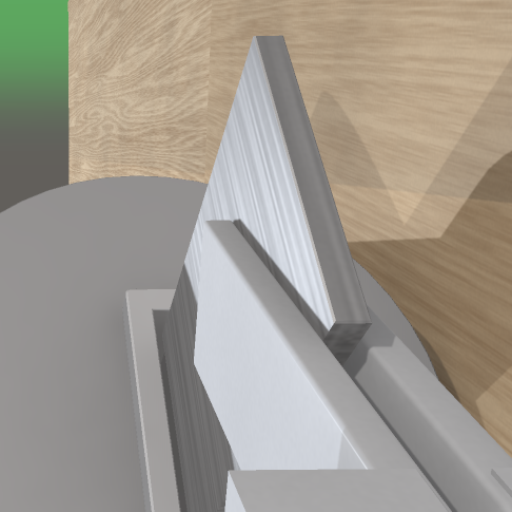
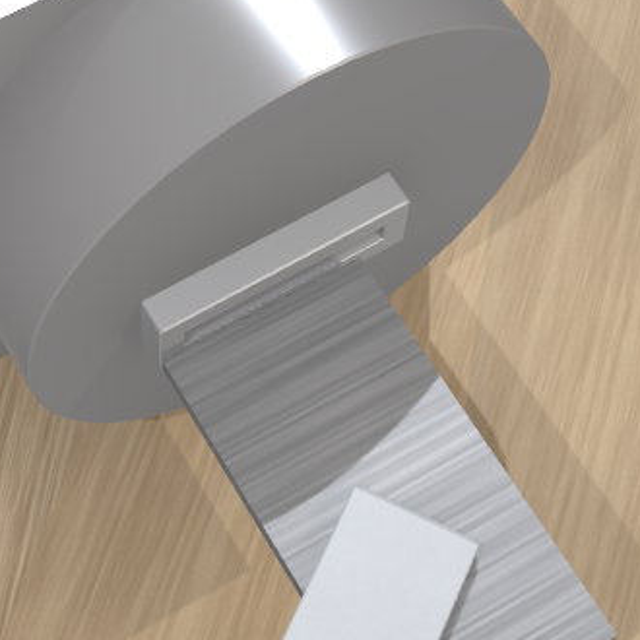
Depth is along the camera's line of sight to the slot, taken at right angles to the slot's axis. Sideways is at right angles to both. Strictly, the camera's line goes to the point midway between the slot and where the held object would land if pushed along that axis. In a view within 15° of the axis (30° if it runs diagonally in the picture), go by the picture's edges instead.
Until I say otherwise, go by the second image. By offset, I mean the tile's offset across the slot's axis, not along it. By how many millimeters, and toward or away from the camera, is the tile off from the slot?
2.1 mm toward the camera.
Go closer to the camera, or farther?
Farther.
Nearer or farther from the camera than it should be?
nearer
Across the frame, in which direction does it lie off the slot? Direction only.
left
